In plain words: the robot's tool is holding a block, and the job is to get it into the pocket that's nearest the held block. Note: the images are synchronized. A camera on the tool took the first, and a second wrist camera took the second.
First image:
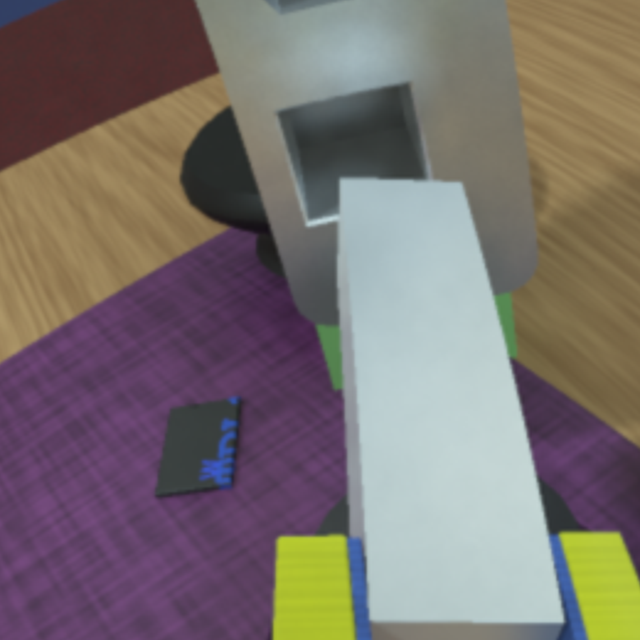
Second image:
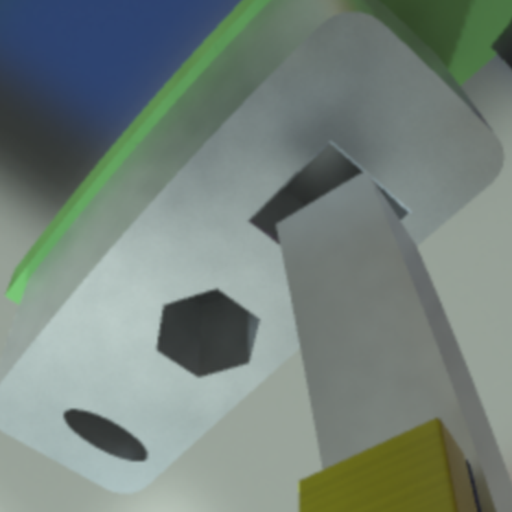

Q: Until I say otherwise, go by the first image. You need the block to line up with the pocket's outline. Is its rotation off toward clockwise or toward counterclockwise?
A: It's off toward clockwise.
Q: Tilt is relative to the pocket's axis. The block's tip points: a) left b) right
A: b
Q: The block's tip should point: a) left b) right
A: a
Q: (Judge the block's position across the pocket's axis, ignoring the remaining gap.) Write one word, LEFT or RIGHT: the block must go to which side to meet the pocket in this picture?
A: LEFT
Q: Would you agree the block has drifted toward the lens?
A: No
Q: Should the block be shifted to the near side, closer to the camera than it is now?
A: Yes
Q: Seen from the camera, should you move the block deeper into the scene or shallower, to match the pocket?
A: Shallower
